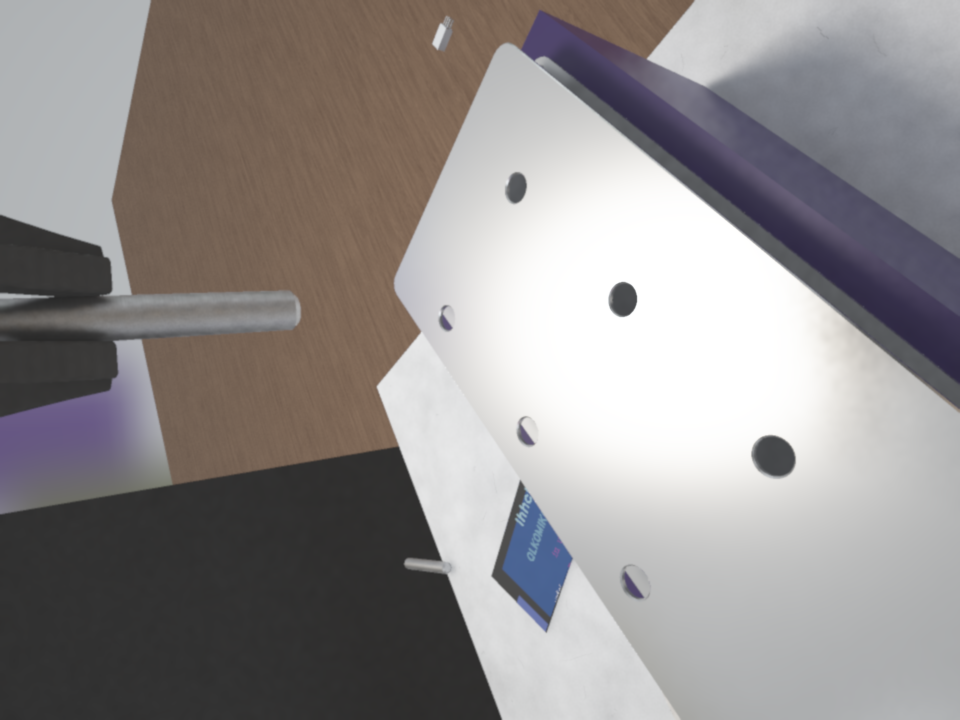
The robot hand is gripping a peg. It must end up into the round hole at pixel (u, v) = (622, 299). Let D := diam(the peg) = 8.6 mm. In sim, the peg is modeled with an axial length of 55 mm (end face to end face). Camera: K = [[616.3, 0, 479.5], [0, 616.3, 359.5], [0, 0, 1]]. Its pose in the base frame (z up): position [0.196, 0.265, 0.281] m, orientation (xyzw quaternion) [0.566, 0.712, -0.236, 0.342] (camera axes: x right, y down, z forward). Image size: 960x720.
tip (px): (296, 309)
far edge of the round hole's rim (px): (608, 299)
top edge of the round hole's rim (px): (622, 282)
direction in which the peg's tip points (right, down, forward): [0.83, -0.09, 0.55]
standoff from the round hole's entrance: 90.2 mm
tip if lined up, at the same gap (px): (343, 293)
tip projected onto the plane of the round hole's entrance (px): (566, 310)

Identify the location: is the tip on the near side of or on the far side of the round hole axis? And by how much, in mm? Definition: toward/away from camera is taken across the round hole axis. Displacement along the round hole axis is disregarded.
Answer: 21.4 mm to the far side

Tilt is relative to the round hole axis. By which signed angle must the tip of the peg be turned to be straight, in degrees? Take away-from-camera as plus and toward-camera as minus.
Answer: +7°

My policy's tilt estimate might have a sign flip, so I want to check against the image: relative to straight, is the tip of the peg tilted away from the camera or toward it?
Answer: The tip is tilted toward the camera.

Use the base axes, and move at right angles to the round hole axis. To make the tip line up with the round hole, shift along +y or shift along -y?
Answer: +y

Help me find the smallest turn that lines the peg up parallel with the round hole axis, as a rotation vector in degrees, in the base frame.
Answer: [-7, -4, 0]

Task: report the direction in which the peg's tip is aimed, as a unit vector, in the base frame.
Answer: [-0.07, 0.11, -0.99]

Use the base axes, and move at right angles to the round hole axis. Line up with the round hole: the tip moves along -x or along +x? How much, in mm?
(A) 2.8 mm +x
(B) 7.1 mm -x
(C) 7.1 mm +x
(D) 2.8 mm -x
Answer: B

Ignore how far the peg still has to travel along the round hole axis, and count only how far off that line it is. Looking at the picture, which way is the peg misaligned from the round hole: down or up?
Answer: Down

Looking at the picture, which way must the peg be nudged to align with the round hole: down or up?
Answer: Up

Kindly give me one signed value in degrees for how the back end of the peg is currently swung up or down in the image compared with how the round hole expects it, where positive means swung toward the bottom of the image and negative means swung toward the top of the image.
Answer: +3°

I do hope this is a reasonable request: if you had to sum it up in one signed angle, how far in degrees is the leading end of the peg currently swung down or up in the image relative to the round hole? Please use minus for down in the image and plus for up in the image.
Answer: +3°
